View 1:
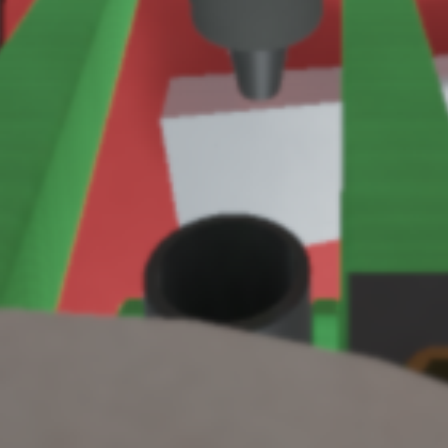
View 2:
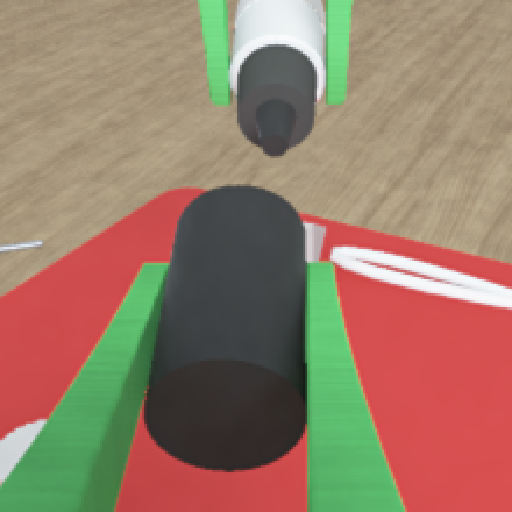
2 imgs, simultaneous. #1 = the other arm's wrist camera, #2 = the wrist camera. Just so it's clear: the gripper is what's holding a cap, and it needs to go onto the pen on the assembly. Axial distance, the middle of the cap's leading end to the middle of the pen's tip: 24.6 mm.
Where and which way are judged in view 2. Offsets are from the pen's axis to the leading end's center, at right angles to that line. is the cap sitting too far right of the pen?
no
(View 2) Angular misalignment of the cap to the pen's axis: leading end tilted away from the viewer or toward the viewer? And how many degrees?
0°
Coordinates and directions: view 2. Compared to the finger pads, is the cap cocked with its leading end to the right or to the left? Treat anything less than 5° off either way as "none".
none
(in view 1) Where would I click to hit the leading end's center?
x=227, y=269
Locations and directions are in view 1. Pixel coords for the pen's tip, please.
x=259, y=88
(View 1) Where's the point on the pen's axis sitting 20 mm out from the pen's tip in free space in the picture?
x=264, y=238
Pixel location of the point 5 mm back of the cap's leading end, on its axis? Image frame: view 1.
x=228, y=303
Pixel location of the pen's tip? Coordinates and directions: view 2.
x=274, y=146
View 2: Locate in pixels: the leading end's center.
x=241, y=237
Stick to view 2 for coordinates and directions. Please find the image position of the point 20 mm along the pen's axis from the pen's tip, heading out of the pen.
x=271, y=217
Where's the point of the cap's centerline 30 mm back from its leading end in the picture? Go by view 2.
x=227, y=390
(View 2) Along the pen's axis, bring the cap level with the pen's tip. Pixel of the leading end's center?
x=248, y=147
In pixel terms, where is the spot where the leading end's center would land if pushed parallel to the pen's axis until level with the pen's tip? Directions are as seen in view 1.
x=219, y=87
